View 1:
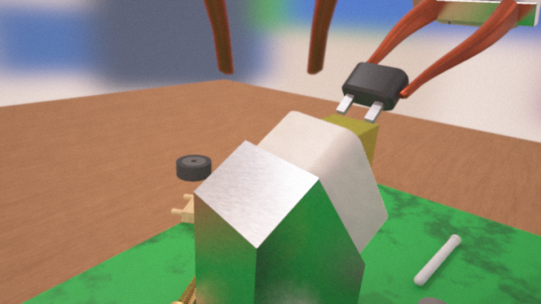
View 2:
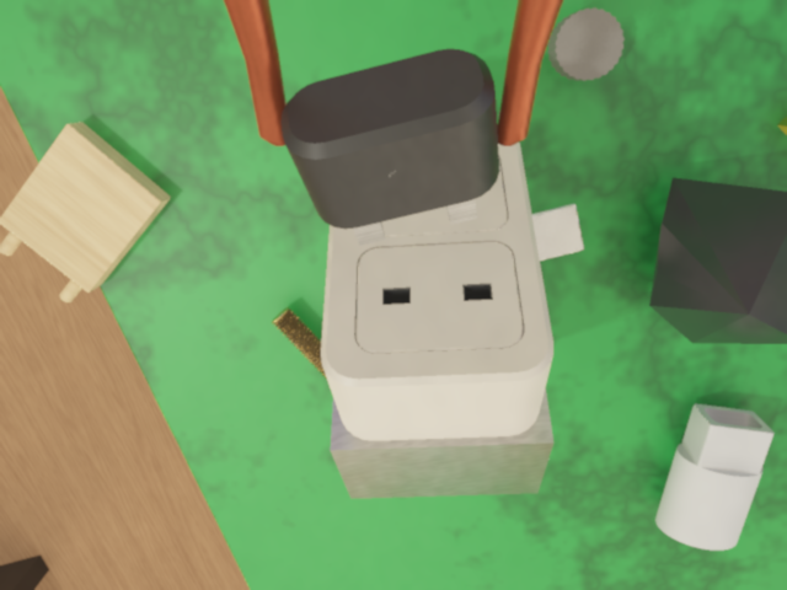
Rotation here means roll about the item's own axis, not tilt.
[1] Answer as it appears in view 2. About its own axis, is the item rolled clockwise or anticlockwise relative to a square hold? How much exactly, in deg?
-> Anticlockwise, 9.2°
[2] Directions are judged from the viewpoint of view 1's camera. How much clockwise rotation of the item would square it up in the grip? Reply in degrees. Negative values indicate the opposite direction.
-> -9.2
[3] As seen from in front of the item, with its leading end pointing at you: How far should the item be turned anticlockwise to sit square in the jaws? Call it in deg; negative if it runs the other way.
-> +9.2
